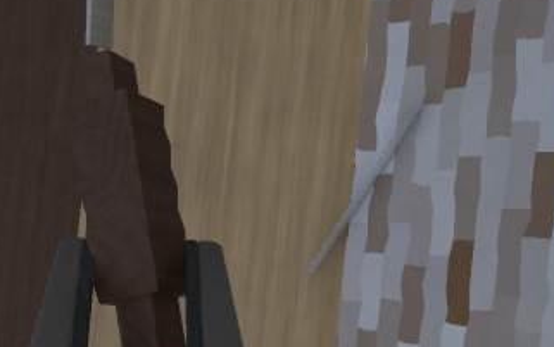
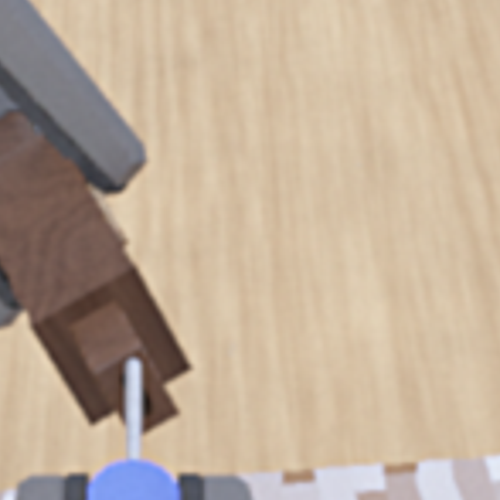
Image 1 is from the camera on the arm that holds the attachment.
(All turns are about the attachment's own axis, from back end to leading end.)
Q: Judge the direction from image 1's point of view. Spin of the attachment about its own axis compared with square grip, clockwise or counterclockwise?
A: Counterclockwise
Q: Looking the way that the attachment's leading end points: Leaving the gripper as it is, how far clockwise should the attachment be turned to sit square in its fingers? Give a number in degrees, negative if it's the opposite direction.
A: +29
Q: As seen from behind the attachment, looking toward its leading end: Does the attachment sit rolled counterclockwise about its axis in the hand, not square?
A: Yes
